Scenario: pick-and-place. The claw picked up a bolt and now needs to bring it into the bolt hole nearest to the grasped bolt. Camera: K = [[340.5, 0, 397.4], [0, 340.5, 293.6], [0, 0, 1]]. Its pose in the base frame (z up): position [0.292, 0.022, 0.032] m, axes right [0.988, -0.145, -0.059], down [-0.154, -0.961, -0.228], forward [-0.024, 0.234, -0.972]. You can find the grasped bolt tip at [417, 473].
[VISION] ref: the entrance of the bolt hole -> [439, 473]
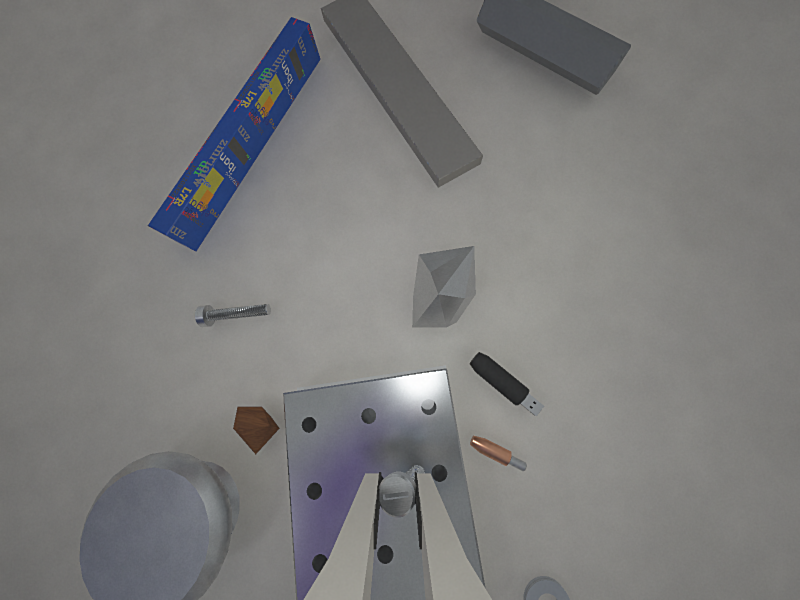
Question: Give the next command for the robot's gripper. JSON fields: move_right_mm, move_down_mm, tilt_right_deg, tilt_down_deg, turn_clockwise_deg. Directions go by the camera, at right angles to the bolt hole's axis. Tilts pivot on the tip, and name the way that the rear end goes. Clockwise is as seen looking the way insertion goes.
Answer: {"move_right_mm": 11.5, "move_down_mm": 1.1, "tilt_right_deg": 10, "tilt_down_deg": 5, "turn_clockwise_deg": 0}
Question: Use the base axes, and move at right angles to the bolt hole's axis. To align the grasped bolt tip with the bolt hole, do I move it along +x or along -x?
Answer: +x
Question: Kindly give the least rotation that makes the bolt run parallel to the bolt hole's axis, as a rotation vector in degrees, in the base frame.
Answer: [6, 9, 0]
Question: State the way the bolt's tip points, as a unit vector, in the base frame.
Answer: [0.16, -0.11, -0.98]
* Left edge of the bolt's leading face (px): [410, 472]
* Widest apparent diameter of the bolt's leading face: 16 px
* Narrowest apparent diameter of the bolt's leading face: 14 px
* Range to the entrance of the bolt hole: 20.6 cm
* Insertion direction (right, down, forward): [0.06, 0.23, 0.97]
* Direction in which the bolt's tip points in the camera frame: [0.23, 0.30, 0.92]
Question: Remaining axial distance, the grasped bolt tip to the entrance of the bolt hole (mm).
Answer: Hard to tell from nearly end-on: about 0 to 11 mm. A side view would help.
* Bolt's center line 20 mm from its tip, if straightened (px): [417, 485]
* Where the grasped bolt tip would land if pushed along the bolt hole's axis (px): [417, 470]
